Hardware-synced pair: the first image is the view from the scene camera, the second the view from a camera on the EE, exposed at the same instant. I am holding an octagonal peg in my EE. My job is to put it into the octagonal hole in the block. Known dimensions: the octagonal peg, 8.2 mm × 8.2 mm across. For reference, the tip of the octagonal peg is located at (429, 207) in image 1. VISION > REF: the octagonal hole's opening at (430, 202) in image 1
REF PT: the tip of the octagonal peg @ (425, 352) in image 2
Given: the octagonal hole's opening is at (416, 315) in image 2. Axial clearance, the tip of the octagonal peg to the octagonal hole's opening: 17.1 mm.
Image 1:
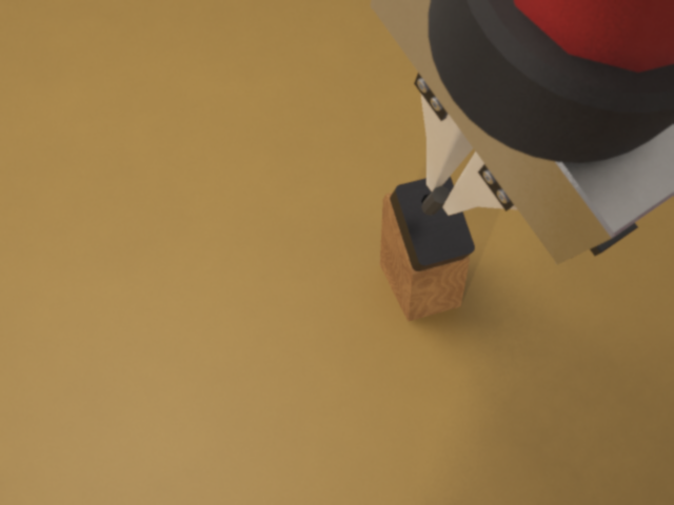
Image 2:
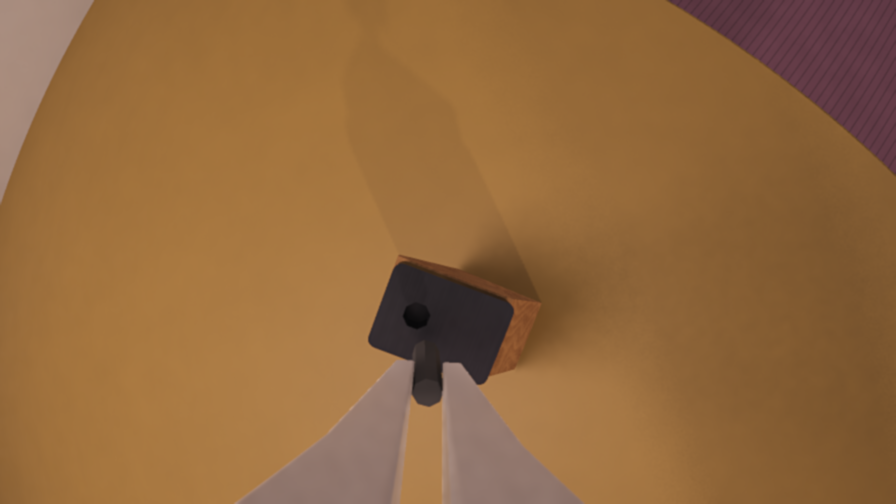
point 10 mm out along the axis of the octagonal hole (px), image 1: (435, 196)
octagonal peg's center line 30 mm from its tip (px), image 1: (441, 194)
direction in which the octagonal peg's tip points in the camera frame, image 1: [-0.05, 0.14, 0.99]
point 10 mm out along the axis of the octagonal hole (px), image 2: (415, 320)
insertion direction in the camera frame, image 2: [-0.02, -0.05, 1.00]
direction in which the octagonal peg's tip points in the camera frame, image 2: [-0.06, -0.18, 0.98]
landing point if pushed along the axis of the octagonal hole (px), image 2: (426, 341)
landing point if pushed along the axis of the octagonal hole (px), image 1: (421, 217)

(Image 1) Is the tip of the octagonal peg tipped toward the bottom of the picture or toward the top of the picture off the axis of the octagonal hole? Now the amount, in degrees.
up, 6 degrees

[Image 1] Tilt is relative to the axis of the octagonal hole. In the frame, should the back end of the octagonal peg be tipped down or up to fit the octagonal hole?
up

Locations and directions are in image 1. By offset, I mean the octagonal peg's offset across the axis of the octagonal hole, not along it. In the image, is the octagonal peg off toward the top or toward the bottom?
Bottom

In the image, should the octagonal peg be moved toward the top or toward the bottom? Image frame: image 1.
Top

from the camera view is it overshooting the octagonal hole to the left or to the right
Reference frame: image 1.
to the left

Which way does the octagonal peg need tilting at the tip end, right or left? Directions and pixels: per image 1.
Left

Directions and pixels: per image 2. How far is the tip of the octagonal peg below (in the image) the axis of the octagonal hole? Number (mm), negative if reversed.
9.3

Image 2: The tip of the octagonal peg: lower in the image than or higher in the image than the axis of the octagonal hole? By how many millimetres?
lower, 9.3 mm
